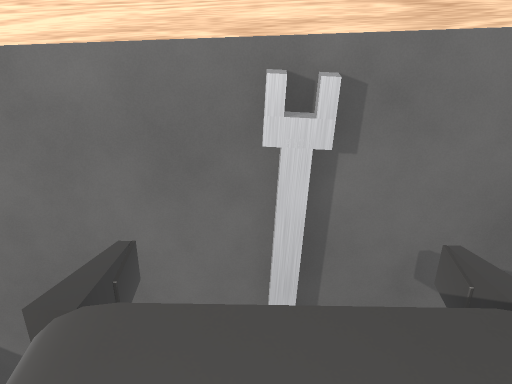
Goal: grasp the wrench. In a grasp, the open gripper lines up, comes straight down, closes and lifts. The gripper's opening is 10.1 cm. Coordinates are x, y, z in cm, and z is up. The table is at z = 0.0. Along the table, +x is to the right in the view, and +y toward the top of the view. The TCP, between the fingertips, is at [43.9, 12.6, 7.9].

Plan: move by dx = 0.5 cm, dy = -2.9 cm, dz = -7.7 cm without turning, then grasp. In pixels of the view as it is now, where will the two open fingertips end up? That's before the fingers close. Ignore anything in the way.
[190, 220] and [387, 223]

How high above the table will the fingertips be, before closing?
0.3 cm

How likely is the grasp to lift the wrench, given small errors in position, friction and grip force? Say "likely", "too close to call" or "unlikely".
likely

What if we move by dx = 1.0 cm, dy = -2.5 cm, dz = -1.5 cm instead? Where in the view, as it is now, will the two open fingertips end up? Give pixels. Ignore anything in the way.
[181, 291] and [440, 296]

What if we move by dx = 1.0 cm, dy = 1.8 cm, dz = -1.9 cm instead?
[172, 188] and [455, 192]

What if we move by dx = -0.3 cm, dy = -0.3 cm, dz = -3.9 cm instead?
[154, 211] and [397, 215]

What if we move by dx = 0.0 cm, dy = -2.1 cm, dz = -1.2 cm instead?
[152, 287] and [417, 291]

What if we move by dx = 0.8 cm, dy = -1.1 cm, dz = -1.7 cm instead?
[172, 259] and [438, 263]

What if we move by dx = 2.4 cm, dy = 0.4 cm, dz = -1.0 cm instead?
[212, 235] and [499, 240]
